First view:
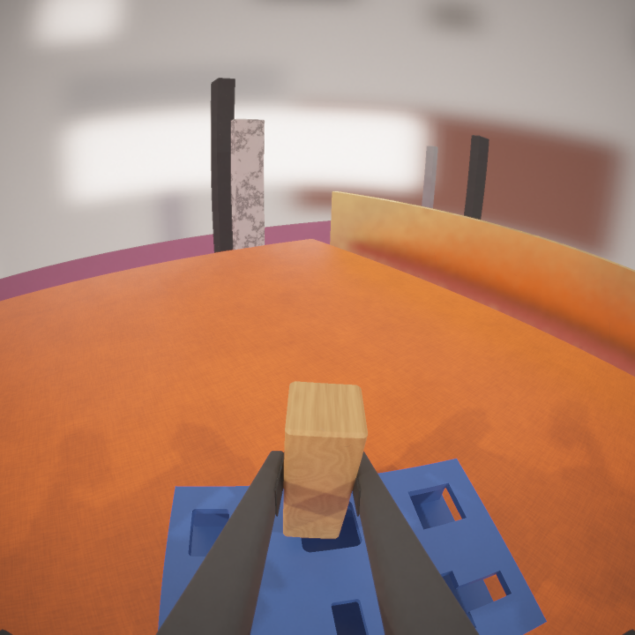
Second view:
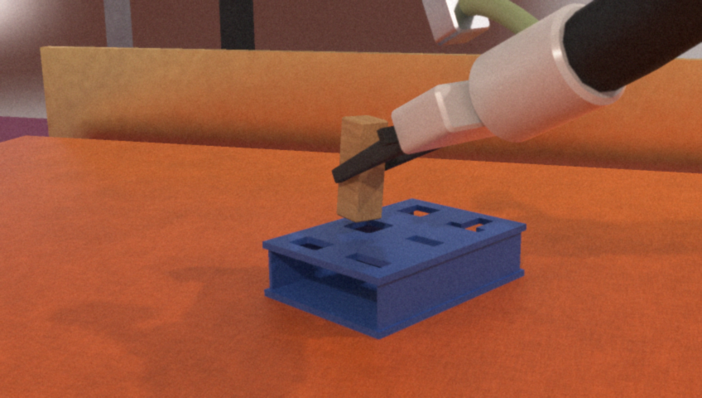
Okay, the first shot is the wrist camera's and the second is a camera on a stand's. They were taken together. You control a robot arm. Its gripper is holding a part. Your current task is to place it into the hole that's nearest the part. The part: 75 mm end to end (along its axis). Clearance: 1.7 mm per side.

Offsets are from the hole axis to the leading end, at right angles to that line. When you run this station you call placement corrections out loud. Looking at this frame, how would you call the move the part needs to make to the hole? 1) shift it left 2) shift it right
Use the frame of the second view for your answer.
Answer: 2
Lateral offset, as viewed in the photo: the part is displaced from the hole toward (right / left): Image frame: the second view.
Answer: Left
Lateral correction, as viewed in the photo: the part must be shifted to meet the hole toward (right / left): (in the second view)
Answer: Right
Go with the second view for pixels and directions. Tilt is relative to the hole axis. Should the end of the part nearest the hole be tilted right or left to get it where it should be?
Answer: right
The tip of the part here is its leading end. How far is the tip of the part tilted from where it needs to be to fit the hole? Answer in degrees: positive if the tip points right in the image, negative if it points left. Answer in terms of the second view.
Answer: -4°
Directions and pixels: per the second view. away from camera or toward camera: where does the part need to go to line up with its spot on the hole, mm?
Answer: away from camera, 5 mm
